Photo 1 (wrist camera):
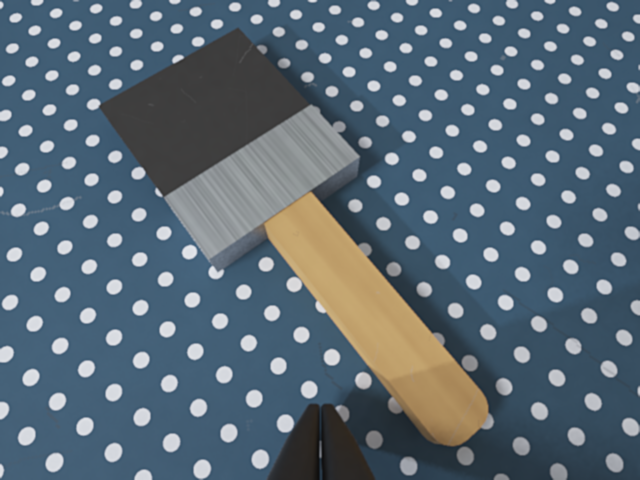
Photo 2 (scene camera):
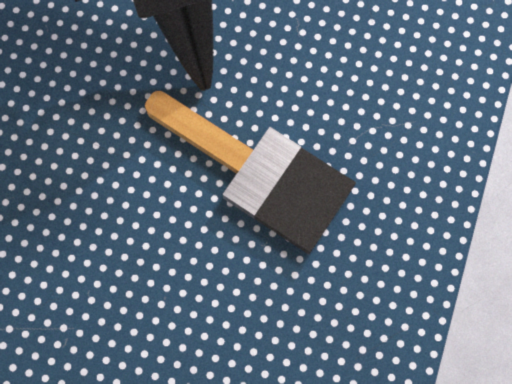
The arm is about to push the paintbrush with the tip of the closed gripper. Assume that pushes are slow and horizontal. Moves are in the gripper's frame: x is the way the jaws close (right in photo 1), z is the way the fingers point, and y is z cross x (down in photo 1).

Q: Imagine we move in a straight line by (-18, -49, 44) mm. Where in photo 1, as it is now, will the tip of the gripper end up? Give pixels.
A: (265, 205)

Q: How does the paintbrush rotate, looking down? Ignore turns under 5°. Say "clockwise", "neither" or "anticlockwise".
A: neither

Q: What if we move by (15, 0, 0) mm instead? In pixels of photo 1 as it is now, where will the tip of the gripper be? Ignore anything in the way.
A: (373, 422)
